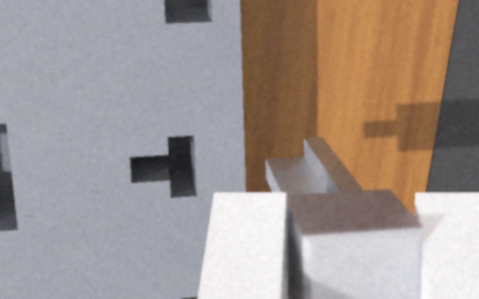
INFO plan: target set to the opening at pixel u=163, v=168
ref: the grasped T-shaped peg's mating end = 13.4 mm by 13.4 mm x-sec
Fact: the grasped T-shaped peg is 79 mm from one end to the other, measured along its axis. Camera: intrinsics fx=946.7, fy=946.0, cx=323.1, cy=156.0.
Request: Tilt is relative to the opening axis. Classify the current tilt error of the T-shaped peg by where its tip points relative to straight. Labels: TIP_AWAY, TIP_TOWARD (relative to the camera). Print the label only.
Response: TIP_AWAY
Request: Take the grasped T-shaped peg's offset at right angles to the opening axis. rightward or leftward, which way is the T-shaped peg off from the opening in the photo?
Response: rightward
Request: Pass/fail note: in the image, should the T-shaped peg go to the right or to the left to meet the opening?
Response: To the left
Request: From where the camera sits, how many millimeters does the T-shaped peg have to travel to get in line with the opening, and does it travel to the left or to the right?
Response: 29.4 mm, to the left
